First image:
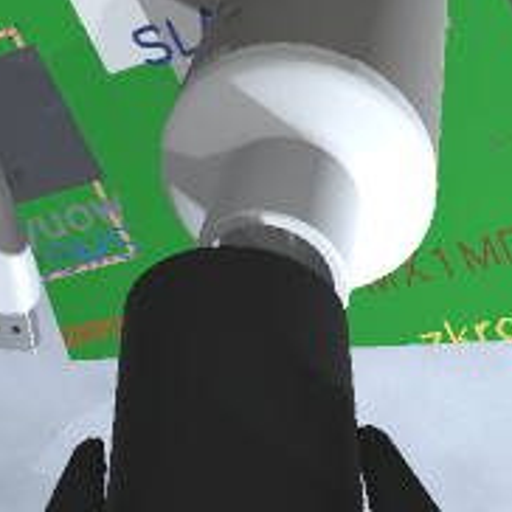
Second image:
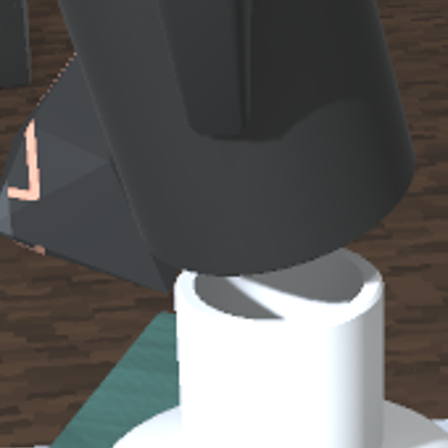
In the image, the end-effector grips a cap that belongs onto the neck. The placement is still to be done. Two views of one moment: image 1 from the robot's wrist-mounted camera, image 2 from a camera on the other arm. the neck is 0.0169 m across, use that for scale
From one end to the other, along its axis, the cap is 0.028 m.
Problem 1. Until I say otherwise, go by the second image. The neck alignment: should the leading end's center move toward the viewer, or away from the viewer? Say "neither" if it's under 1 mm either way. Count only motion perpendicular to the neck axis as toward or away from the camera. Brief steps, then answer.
The second image: leading end at [277, 193], neck at [278, 281]
The first image: leading end at [234, 320], neck at [269, 279]
Let g be the gap along the axis, d the offset away from the second image's camera, and s the offset to the right in the second image
s ≈ 0.1 mm
In the second image it looks 7.1 mm out along the axis: 0.9 g + 0.44 d = 7.1
In the first image it looks -2.4 mm across the axis (right is positive): -0.93 d - 0.36 s = -2.4
Solving: g = 6.6 mm, d = 2.5 mm
Answer: Toward
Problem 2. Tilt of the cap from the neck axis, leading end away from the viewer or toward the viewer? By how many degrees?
8° away
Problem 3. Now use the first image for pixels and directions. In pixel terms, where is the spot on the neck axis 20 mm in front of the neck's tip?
[236, 417]
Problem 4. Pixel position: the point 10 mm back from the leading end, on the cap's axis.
[234, 407]
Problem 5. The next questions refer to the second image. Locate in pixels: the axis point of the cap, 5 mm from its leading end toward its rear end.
[261, 140]
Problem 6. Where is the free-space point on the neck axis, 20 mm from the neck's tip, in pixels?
[272, 45]
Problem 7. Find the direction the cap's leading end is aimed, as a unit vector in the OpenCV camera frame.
[0.25, 0.74, 0.62]
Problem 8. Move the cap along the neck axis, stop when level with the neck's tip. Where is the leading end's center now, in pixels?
[279, 267]
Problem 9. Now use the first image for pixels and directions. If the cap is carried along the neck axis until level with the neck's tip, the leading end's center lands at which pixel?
[245, 279]
